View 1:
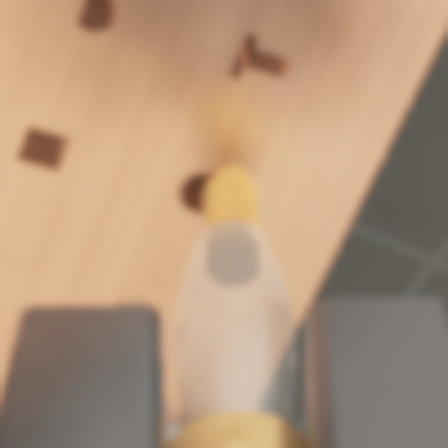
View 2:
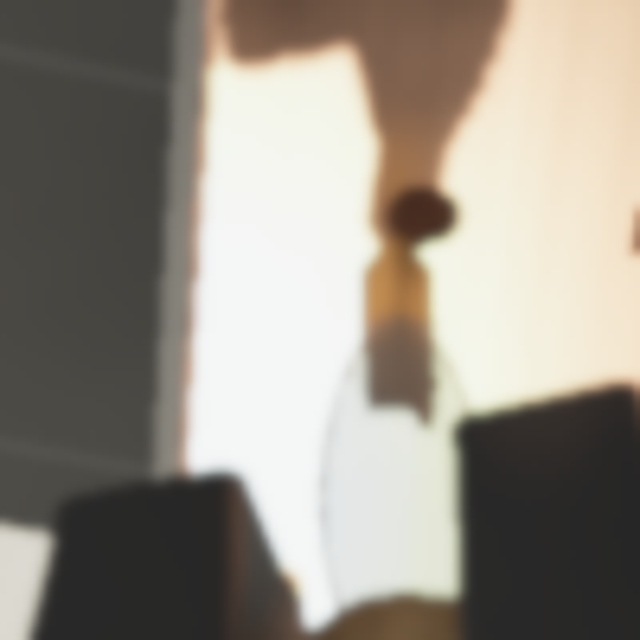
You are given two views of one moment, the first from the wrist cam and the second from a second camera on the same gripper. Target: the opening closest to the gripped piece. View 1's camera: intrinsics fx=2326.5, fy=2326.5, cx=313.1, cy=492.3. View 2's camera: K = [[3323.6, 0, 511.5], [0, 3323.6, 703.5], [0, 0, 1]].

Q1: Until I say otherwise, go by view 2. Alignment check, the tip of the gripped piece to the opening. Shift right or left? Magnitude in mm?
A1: right, 1.6 mm

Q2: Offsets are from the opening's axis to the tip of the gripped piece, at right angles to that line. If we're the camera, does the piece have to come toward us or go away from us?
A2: toward us

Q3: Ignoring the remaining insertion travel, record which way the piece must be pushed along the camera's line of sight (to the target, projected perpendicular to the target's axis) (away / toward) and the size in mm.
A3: Toward, 2.3 mm

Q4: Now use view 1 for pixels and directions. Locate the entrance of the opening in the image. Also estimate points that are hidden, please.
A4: (204, 193)

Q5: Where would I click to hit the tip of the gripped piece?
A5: (231, 175)

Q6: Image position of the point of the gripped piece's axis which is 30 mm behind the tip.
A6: (237, 443)

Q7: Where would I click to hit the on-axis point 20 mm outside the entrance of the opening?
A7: (206, 364)

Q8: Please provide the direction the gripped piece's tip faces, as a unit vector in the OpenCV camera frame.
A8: [-0.04, -0.72, 0.70]

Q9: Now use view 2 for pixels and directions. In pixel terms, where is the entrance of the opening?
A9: (424, 216)

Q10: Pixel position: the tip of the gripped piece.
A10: (396, 252)

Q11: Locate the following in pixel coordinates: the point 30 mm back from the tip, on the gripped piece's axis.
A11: (405, 635)

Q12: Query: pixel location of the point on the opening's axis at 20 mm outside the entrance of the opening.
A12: (432, 460)

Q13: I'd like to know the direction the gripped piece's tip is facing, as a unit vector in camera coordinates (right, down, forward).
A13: [-0.04, -0.72, 0.70]

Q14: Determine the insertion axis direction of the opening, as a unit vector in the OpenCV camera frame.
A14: [-0.04, -0.72, 0.70]

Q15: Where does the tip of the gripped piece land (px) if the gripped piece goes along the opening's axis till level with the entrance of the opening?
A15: (396, 250)

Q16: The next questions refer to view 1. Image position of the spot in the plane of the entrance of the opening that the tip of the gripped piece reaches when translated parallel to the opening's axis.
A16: (230, 174)
